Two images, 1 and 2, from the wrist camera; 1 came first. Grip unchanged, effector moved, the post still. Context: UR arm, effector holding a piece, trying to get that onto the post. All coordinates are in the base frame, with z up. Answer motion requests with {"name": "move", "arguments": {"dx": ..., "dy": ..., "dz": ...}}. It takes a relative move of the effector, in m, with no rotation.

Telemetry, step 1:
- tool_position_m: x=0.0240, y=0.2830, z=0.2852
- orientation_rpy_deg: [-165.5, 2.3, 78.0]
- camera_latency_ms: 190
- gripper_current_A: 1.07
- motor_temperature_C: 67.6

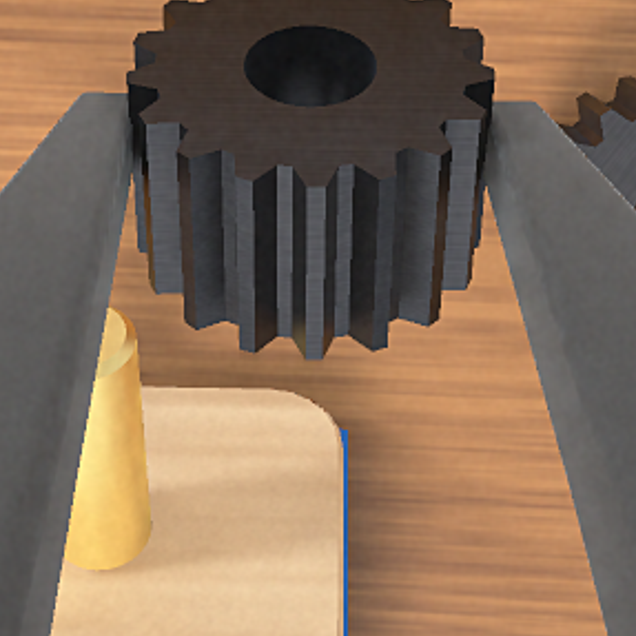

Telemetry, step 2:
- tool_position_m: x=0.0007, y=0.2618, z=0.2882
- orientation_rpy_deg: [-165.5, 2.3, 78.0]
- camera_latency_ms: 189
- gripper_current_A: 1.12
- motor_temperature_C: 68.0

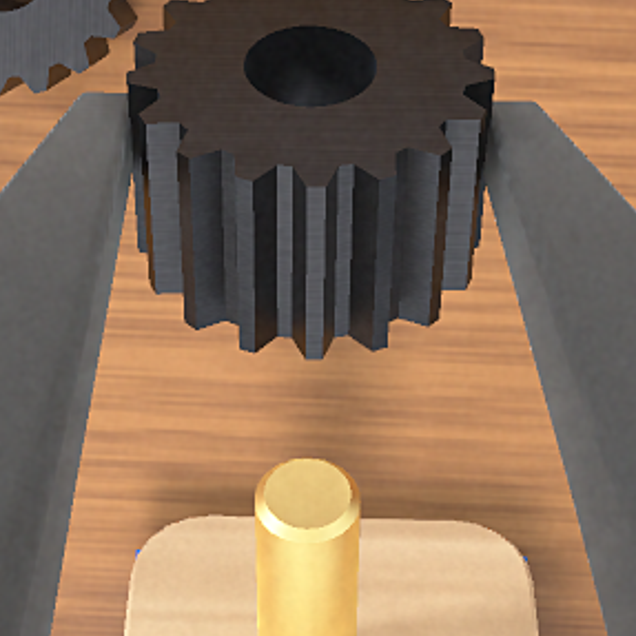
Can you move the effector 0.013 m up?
{"name": "move", "arguments": {"dx": 0.0000, "dy": 0.0000, "dz": 0.0130}}
